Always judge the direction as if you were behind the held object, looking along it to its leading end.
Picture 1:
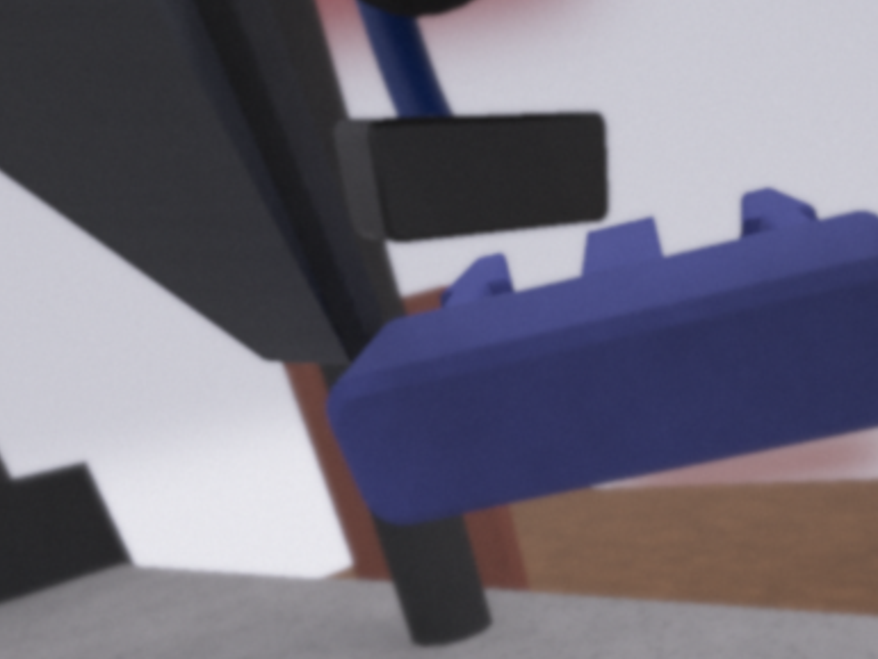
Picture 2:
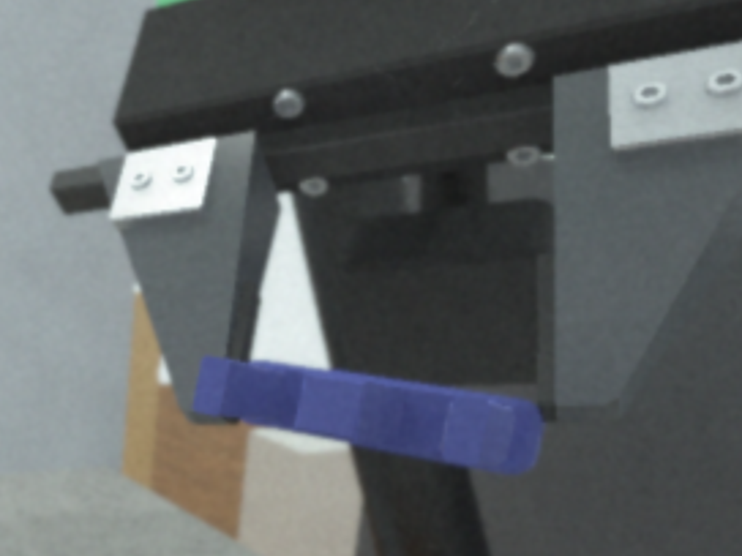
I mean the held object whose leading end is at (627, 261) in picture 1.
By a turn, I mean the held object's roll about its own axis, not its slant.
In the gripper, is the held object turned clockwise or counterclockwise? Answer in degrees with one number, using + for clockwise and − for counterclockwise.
-12

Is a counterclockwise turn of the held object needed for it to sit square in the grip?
No

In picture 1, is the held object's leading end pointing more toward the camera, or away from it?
Away
